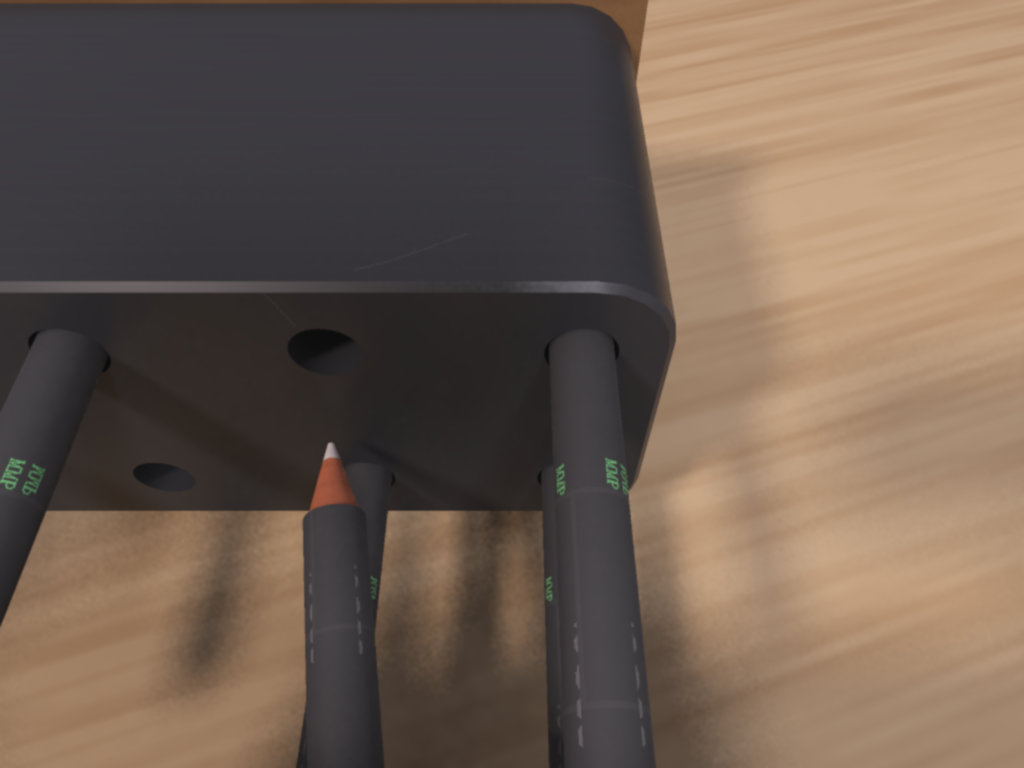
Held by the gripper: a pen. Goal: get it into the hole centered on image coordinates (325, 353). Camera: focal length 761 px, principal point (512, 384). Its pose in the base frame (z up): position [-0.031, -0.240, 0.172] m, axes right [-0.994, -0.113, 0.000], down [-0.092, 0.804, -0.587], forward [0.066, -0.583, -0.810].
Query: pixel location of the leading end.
(331, 444)
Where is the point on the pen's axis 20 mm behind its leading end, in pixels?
(338, 590)
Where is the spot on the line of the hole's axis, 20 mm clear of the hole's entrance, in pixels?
(297, 508)
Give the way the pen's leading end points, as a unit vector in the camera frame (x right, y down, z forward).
[-0.18, -0.79, 0.59]
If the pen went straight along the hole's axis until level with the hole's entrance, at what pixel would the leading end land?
(334, 423)
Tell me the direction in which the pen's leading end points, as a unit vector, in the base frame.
[0.29, -0.96, -0.01]
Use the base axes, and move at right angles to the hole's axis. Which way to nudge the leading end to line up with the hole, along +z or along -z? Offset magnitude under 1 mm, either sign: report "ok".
+z
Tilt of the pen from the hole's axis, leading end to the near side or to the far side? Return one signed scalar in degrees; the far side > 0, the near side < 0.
4
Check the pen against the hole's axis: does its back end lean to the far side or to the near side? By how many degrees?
4° to the near side
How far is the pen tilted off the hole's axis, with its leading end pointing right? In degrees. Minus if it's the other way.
-10
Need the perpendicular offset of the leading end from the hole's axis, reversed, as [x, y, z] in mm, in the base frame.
[-1.8, -0.2, 15.0]
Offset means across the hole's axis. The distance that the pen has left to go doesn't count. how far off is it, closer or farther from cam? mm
farther, 14.9 mm
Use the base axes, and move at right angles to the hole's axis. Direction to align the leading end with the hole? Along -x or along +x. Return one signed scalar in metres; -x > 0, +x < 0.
0.0018
